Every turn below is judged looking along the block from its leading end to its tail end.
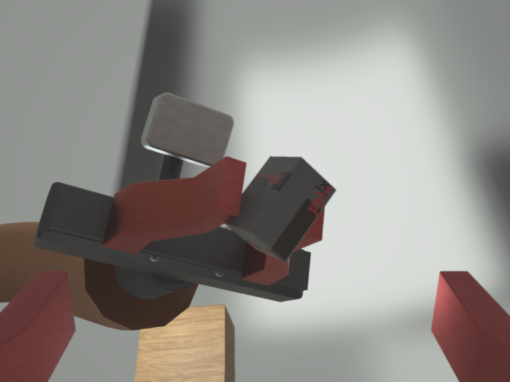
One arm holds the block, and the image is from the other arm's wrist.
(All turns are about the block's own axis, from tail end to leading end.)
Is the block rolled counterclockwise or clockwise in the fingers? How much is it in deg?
Clockwise, 22°
